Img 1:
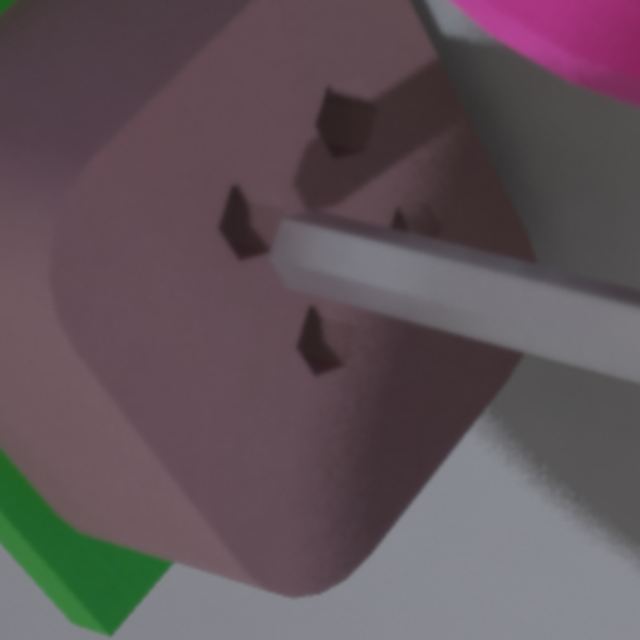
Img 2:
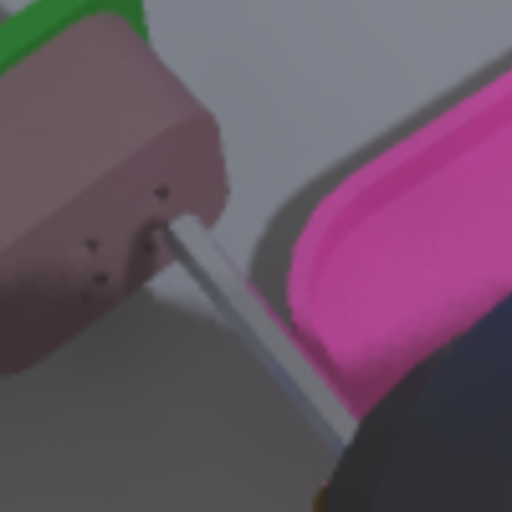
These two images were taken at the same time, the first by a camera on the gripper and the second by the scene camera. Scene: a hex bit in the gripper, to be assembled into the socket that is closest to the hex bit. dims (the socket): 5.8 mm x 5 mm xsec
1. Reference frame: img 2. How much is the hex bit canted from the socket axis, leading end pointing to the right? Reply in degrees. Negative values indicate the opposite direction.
+2.5
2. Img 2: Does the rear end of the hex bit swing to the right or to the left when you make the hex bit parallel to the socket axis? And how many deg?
Right, 2.5°
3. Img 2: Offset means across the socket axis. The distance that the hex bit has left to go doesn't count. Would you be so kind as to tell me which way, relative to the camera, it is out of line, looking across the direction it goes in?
Toward the camera
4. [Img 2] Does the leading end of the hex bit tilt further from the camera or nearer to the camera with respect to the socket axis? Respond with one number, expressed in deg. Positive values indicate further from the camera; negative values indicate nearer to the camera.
+0.7
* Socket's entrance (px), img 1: (252, 218)
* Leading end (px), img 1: (296, 247)
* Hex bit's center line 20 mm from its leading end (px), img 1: (551, 313)
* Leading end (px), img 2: (176, 225)
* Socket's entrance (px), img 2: (152, 202)
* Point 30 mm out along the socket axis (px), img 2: (306, 373)
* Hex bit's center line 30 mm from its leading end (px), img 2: (323, 404)
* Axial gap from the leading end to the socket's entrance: 5.0 mm
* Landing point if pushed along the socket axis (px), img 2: (151, 197)
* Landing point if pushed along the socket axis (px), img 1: (238, 234)
